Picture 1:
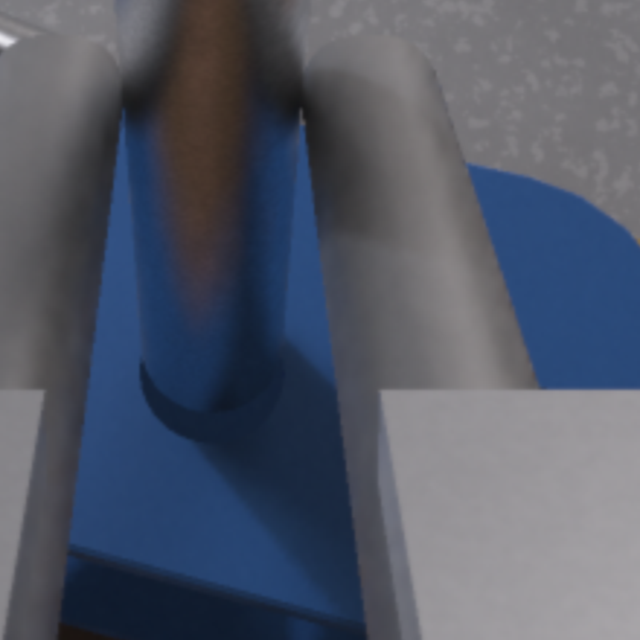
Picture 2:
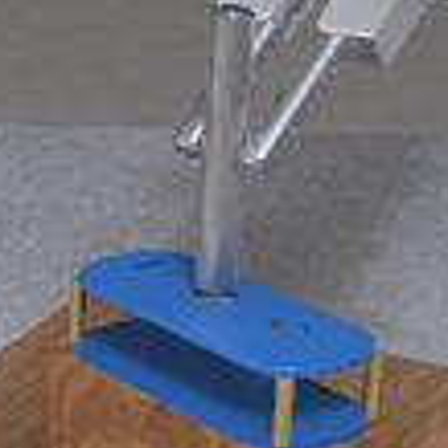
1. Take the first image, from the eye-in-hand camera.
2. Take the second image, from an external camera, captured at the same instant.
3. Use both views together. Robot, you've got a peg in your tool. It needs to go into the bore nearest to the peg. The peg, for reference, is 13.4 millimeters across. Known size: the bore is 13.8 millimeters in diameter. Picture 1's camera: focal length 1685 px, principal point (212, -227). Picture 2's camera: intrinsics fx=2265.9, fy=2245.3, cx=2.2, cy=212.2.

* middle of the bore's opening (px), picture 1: (212, 370)
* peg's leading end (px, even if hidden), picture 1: (212, 348)
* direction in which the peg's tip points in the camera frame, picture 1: [0.00, 0.66, 0.75]
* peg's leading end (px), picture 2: (214, 289)
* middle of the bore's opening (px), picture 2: (216, 295)
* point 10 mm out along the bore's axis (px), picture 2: (218, 264)
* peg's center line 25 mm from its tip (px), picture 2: (219, 213)
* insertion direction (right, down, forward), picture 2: [-0.03, 0.95, 0.32]
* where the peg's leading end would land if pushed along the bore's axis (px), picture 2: (214, 296)
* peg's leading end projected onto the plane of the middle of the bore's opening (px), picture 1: (212, 357)
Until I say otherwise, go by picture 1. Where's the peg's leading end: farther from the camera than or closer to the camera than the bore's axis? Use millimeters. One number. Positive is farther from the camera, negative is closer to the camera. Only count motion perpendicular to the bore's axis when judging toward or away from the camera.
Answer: 1.2
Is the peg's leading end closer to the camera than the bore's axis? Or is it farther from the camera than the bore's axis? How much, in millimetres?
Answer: 1.2 mm farther
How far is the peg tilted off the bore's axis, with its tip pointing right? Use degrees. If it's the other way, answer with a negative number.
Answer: 0
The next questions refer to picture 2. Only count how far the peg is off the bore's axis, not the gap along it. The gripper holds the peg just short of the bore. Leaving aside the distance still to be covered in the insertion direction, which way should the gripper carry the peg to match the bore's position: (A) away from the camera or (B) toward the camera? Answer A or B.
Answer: A
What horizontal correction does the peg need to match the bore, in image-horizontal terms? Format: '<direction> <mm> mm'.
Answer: right 0.6 mm
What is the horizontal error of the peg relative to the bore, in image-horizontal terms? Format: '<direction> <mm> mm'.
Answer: left 0.6 mm
